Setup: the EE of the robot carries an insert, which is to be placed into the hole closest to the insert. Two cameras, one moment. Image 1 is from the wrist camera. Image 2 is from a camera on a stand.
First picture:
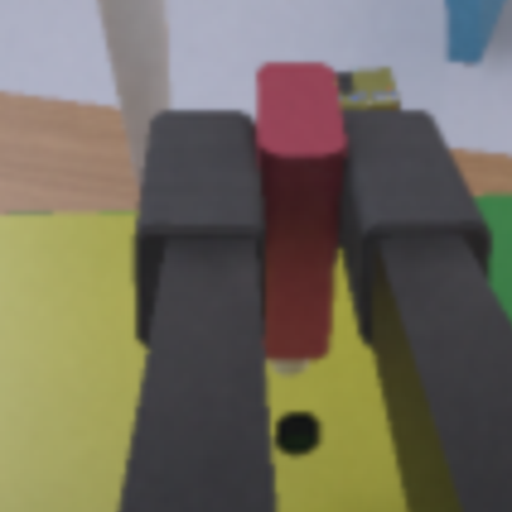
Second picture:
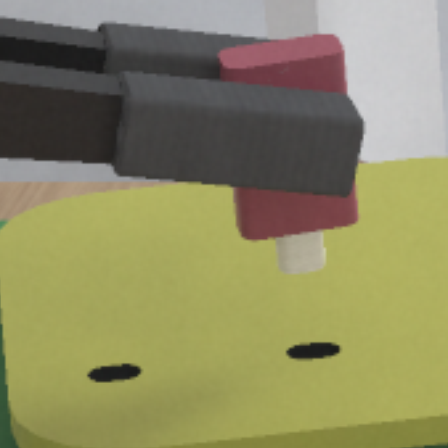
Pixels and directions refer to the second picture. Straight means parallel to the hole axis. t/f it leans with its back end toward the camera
true
